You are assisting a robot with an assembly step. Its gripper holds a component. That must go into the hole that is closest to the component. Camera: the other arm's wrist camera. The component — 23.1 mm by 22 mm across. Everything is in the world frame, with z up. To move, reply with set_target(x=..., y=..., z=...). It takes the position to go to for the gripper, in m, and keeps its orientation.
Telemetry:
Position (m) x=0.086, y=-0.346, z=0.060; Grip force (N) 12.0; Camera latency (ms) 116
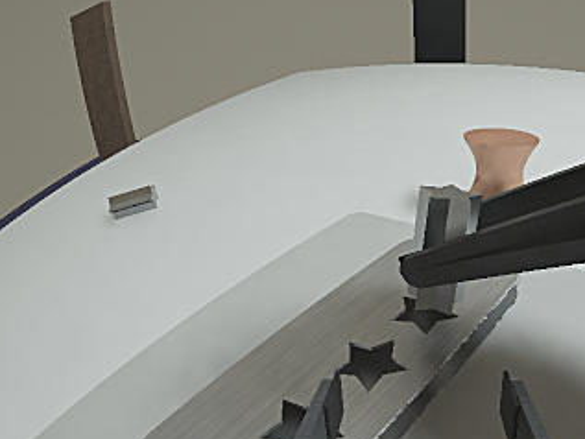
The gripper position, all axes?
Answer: x=0.086, y=-0.346, z=0.060
